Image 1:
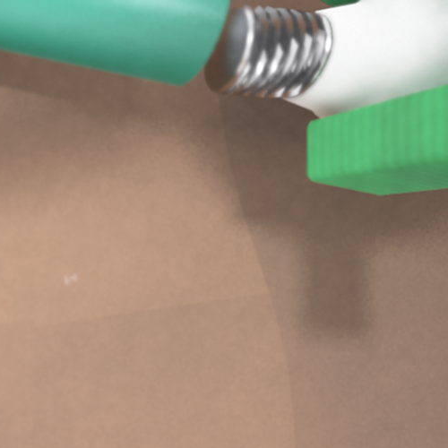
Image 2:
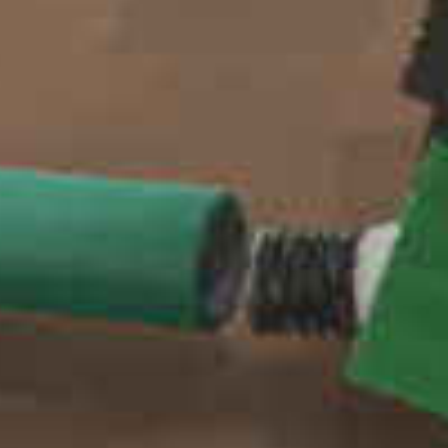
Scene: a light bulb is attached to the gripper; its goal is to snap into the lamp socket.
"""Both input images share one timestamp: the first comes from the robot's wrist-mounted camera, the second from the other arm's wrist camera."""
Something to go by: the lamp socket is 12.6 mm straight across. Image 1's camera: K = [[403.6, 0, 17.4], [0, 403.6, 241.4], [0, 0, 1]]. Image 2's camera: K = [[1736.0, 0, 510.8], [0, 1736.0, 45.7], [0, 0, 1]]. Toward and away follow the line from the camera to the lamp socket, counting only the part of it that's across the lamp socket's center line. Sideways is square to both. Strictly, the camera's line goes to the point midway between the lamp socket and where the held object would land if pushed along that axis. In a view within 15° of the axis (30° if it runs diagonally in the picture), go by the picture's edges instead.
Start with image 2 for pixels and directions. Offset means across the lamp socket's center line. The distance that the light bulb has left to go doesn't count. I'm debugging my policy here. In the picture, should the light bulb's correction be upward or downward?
Upward

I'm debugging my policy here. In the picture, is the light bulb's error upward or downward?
Downward

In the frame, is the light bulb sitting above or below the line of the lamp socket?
Below

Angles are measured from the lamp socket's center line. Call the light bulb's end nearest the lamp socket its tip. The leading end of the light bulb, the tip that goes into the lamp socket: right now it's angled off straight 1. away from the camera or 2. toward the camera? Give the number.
2

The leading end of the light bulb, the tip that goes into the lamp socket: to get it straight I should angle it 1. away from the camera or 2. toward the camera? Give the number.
1

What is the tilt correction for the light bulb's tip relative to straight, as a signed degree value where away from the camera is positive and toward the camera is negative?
+6°

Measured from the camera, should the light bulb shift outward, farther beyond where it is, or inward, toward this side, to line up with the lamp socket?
Outward

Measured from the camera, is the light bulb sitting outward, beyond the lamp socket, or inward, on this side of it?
Inward

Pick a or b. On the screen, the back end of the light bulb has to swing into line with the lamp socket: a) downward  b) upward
a

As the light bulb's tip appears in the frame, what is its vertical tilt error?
Tip tilted down
